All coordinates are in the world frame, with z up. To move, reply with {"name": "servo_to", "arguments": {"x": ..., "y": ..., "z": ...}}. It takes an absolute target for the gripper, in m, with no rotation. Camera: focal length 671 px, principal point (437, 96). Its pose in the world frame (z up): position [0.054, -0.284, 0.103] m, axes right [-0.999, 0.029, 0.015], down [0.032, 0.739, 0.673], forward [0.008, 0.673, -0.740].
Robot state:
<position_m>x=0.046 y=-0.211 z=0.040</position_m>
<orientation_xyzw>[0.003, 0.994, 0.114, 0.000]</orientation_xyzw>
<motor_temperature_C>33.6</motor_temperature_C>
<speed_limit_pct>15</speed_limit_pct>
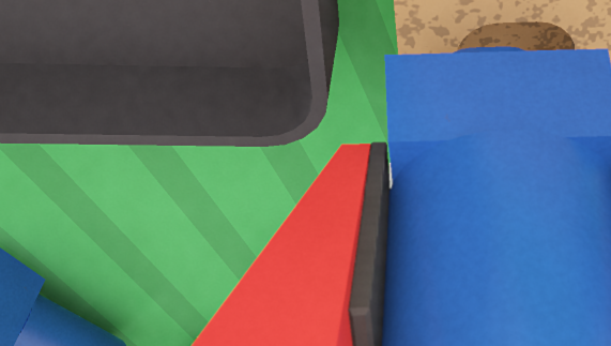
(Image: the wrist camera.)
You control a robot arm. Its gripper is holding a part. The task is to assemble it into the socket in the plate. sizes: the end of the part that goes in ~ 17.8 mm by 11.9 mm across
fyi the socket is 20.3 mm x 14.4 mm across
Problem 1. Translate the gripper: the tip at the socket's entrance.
{"name": "servo_to", "arguments": {"x": 0.041, "y": -0.212, "z": 0.037}}
